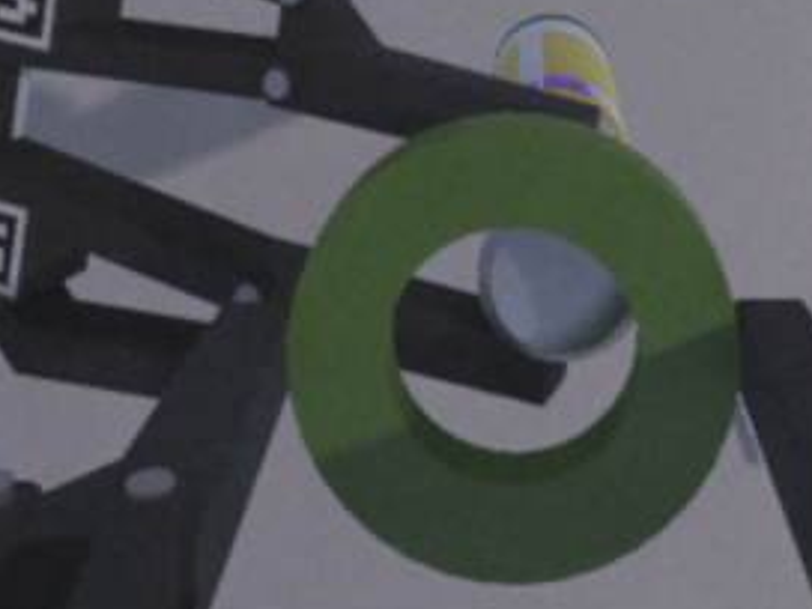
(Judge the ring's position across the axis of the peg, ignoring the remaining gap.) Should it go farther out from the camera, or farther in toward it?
Farther in toward the camera, 1.9 mm.

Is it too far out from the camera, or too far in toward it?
Too far out from the camera, 1.9 mm.

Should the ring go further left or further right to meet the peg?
right

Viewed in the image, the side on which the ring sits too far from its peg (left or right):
Left

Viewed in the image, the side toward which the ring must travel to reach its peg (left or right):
Right
